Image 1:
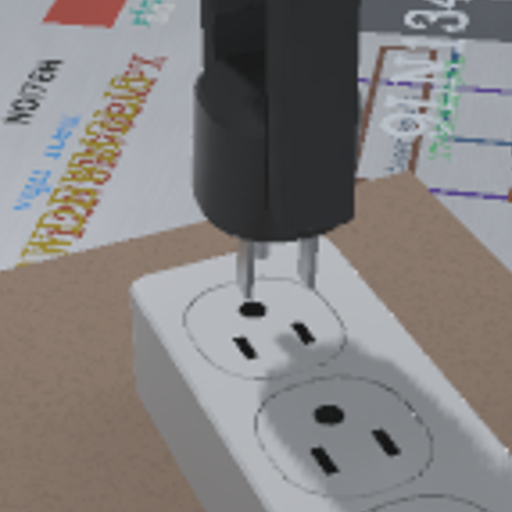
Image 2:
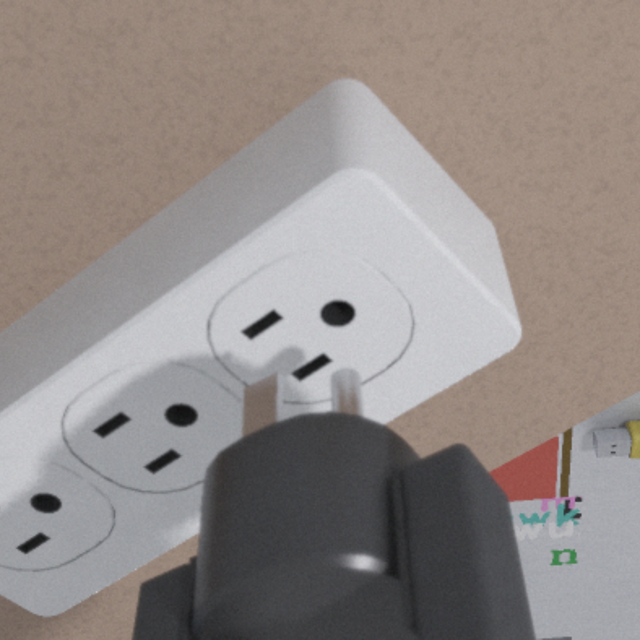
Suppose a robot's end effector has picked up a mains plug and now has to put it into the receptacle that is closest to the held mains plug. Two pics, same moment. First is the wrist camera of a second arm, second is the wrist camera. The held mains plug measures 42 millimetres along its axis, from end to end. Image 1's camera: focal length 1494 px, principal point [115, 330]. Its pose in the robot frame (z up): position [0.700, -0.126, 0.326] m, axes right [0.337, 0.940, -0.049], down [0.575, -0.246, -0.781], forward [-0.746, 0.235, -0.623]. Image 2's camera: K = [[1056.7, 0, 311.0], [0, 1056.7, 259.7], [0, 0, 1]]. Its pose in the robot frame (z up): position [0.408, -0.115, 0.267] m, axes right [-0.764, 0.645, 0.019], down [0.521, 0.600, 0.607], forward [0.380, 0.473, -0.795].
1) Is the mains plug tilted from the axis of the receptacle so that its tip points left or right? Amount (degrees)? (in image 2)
0°
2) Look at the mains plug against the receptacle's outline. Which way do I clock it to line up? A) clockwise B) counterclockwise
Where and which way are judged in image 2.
B
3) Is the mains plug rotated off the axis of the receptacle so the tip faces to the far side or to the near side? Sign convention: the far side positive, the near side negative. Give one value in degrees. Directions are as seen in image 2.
-2
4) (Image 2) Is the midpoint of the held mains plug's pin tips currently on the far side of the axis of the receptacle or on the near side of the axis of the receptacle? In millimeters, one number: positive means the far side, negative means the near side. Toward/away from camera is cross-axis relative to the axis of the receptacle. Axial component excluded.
0.3
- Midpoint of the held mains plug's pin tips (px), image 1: [267, 271]
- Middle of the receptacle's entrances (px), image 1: [264, 325]
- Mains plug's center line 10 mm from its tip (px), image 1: [269, 231]
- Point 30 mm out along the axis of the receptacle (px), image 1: [266, 205]
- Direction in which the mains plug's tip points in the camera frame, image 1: [0.02, 0.77, 0.63]
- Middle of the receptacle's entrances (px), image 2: [310, 331]
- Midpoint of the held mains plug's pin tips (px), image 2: [313, 391]
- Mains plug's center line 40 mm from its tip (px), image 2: [320, 621]
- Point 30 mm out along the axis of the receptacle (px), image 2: [314, 469]
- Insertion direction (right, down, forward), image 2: [-0.02, -0.61, 0.79]
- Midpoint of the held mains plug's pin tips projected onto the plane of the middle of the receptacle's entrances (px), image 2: [312, 332]
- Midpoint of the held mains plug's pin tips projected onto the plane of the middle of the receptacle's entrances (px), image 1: [266, 325]
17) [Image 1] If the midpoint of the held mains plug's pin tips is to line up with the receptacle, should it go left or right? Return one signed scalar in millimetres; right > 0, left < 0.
-0.4
